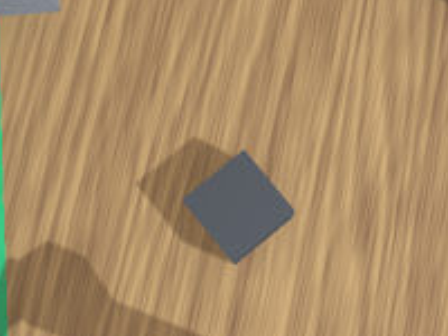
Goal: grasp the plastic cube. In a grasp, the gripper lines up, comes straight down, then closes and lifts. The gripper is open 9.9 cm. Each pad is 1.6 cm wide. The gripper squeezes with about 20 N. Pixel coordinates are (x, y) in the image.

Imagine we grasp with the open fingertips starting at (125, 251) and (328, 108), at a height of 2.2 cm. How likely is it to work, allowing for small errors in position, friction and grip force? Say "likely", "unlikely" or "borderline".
likely
